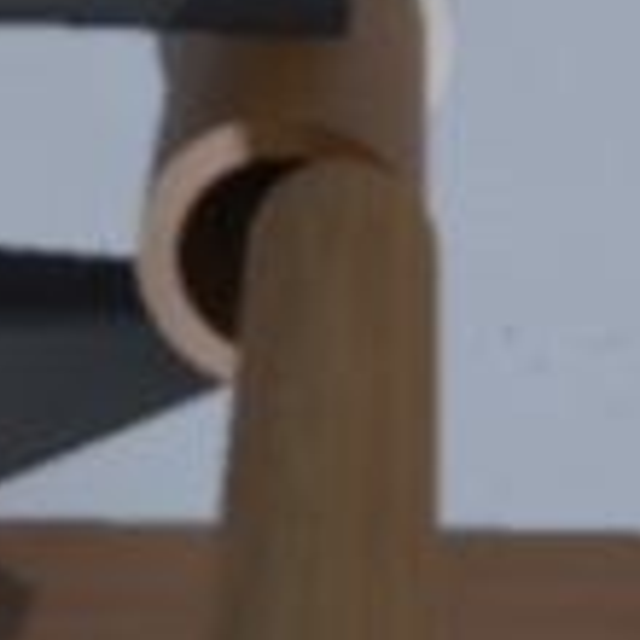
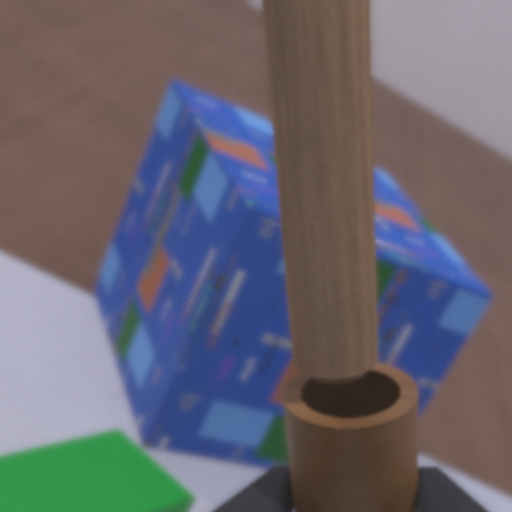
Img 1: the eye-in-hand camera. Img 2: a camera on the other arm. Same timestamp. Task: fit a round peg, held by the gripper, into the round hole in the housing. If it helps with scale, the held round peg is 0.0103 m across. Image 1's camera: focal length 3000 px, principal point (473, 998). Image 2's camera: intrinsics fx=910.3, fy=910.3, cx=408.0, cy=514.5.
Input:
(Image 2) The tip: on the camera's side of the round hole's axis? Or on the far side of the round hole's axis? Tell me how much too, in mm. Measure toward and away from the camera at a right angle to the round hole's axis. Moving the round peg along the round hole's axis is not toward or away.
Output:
Far side, 3.5 mm
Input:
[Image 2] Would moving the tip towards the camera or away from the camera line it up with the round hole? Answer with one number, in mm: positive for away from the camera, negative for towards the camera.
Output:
-3.5
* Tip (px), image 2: (336, 370)
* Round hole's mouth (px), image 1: (282, 259)
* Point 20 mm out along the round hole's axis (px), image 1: (267, 423)
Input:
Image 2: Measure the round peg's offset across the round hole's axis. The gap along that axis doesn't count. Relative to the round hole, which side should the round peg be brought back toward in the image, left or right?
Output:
Right
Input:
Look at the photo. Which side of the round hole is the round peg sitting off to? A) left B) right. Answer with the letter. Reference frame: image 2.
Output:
A
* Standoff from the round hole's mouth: 1.1 mm
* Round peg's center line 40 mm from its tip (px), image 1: (324, 605)
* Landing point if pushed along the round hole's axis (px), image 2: (336, 378)
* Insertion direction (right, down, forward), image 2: [0.00, 0.79, 0.61]
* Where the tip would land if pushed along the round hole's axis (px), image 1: (345, 231)
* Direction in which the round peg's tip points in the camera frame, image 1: [-0.01, -0.61, 0.80]
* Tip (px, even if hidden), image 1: (344, 239)
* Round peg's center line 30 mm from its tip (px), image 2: (321, 107)
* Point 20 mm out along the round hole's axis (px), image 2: (343, 226)
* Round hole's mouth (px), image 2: (350, 392)
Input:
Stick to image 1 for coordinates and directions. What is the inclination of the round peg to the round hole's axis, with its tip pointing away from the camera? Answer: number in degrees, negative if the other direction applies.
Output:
0
